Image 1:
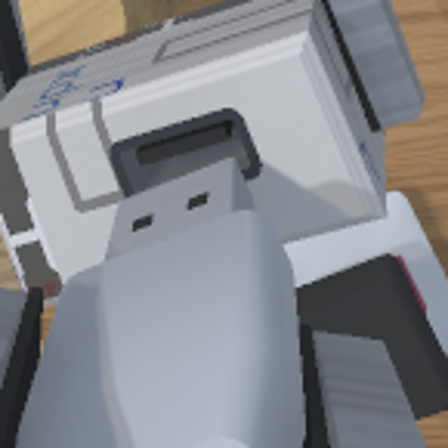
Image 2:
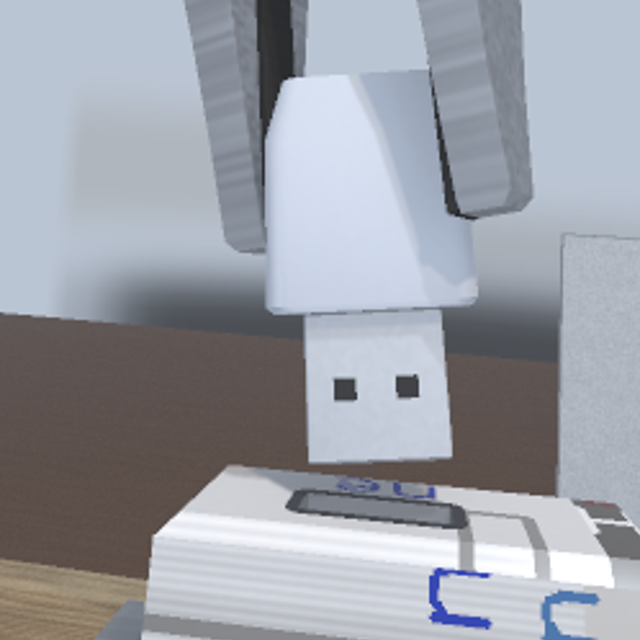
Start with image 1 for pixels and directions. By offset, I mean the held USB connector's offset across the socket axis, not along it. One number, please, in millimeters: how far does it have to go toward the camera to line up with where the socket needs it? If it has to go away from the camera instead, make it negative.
+1.6 mm
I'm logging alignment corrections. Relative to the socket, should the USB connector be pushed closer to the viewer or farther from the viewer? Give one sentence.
It should be pushed closer to the viewer.
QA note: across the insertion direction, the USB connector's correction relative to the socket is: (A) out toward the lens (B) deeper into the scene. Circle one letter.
A
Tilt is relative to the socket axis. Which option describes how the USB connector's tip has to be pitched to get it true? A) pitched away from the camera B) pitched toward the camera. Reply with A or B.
B
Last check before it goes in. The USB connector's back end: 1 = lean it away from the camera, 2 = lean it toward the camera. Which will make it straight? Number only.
1
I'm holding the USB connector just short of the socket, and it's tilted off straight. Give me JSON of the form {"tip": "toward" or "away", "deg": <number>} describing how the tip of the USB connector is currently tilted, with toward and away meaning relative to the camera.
{"tip": "away", "deg": 3}
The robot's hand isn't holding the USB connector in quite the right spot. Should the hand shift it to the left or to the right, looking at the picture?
It should shift it to the left.
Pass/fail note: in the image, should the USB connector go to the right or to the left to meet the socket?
To the left
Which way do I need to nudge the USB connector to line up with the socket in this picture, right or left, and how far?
Left, 1.5 mm
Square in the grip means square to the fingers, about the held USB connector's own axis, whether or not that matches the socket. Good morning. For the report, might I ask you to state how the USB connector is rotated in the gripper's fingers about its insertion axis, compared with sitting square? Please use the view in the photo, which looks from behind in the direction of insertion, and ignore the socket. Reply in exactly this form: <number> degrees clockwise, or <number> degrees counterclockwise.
29 degrees counterclockwise
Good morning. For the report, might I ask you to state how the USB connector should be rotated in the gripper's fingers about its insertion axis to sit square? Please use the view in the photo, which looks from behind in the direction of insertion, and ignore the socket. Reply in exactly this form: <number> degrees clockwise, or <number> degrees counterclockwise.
29 degrees clockwise
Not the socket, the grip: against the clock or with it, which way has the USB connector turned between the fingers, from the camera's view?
against
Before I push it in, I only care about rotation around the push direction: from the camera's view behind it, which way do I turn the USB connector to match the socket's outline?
Clockwise
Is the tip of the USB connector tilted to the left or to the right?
The tip is tilted to the left.
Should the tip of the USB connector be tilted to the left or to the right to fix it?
The tip should be tilted to the right.
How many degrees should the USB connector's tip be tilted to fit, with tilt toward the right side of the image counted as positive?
6°
